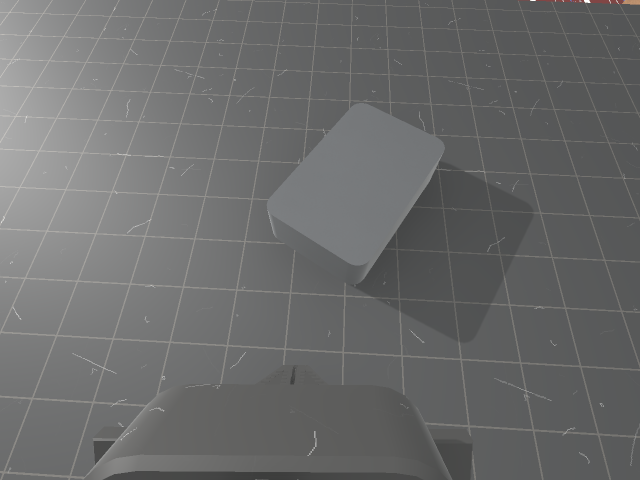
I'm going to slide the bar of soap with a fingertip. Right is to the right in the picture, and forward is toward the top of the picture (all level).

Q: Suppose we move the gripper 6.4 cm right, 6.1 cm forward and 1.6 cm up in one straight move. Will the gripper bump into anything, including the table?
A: No

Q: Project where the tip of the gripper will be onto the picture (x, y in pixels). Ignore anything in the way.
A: (437, 229)
